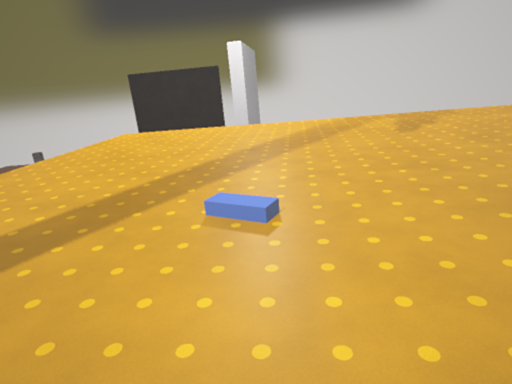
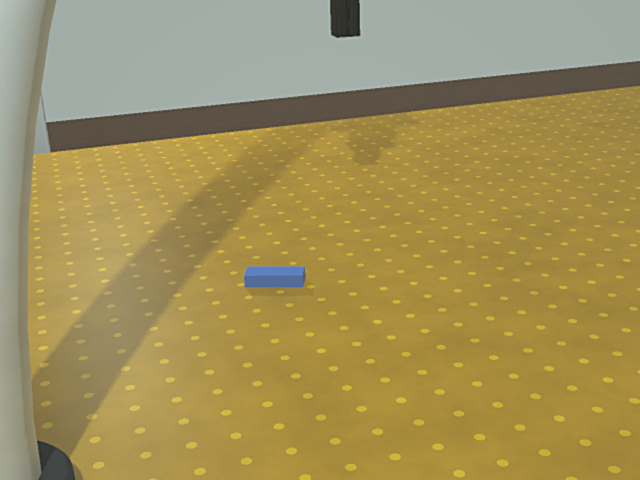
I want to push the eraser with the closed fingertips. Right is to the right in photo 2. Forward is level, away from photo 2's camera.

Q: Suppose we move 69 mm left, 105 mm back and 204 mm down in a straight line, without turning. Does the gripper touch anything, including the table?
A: Yes
